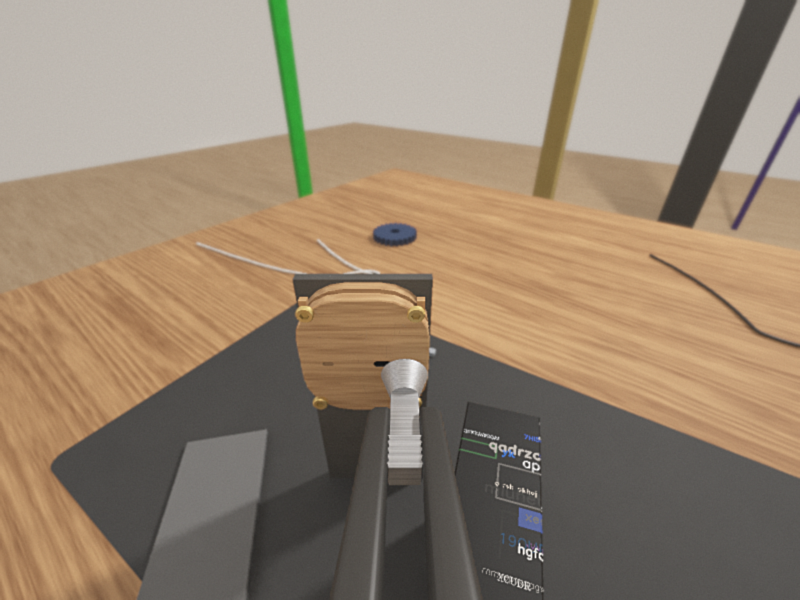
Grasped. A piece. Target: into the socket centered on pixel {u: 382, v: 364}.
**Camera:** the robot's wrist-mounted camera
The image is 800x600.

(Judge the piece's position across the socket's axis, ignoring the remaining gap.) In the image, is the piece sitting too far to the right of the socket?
Yes
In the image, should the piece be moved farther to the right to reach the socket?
No
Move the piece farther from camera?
Yes
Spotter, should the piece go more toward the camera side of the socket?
No
